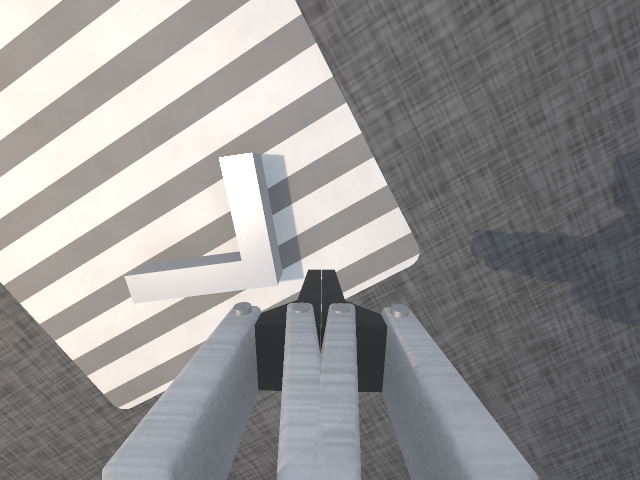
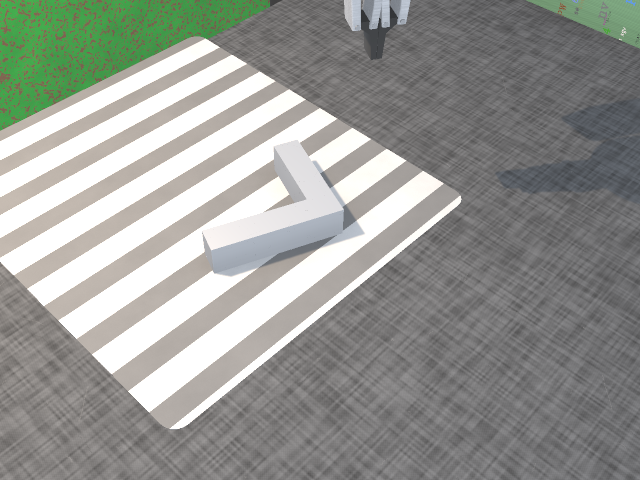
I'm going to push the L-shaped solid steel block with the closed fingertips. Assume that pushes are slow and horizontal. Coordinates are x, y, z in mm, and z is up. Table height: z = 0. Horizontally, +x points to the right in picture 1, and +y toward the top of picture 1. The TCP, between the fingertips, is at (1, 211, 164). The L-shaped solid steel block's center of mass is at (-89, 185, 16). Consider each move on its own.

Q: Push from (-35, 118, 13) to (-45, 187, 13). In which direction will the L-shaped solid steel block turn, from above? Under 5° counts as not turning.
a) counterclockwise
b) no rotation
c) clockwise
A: a

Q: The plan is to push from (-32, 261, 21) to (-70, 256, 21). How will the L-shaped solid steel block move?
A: It slides, and turns counterclockwise by about 15° (seen from above).

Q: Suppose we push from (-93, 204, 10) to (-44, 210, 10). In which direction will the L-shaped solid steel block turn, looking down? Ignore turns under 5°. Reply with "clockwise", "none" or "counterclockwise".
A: clockwise

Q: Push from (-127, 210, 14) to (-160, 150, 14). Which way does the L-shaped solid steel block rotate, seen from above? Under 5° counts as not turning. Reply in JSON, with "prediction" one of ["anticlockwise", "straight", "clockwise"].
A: {"prediction": "anticlockwise"}

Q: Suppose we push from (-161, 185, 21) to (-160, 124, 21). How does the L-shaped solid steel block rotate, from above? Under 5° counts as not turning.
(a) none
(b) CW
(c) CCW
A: c
